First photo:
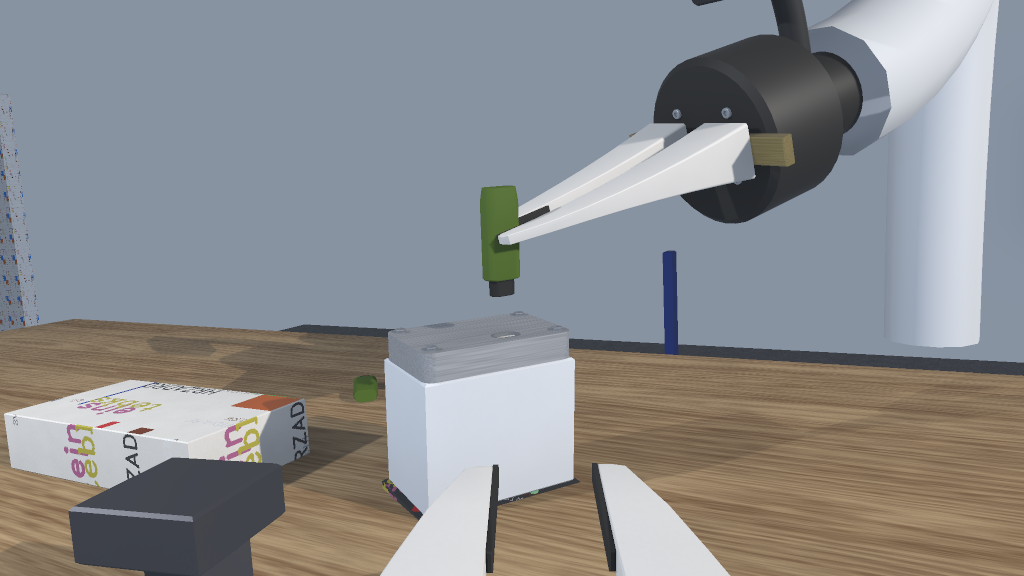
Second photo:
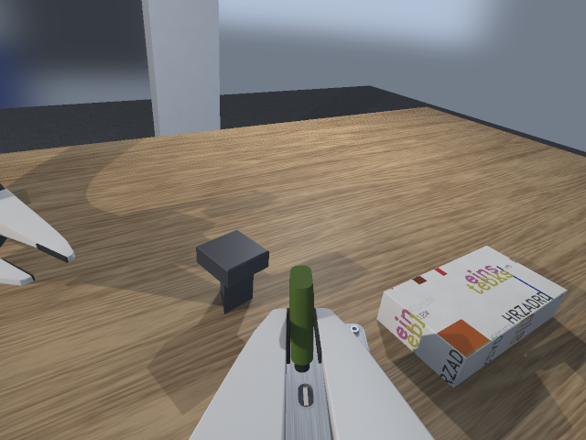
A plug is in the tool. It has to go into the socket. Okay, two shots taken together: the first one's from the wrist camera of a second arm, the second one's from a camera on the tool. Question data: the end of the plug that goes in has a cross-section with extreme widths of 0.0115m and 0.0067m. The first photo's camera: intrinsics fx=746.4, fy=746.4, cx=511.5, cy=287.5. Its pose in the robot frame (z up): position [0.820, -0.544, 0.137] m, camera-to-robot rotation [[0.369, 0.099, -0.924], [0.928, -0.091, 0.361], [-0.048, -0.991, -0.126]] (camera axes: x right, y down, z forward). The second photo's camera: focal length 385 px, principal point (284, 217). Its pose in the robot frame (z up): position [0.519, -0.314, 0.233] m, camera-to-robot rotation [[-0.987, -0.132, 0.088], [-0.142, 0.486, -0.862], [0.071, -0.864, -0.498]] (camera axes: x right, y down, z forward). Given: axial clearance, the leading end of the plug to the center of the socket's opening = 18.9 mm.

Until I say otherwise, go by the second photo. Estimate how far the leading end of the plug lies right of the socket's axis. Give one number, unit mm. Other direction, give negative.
-2.0

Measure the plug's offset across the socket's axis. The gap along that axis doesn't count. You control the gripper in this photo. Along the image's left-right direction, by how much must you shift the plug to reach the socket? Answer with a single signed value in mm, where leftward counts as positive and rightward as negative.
-2.0 mm

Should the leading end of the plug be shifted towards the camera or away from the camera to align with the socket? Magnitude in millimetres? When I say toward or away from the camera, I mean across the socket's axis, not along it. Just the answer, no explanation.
towards, 2.6 mm

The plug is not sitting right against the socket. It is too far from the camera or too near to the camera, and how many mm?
Too far from the camera, by 2.6 mm.

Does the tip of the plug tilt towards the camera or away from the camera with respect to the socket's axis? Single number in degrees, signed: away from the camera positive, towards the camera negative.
-1.9

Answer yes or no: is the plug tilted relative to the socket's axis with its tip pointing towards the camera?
yes
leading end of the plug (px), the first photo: (502, 294)
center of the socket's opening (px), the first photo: (505, 334)
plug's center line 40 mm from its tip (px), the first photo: (499, 203)
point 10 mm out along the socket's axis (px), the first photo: (505, 313)
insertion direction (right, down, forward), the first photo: [0.01, 0.98, 0.20]
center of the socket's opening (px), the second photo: (305, 395)
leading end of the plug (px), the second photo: (301, 362)
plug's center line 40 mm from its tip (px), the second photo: (301, 290)
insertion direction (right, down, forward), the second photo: [0.01, 0.87, 0.50]
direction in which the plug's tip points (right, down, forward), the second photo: [0.03, 0.88, 0.47]
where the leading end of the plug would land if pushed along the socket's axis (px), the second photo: (301, 389)
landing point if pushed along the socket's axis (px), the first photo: (502, 336)

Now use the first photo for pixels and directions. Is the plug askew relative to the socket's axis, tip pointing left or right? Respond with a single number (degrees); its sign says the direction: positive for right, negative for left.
1.4
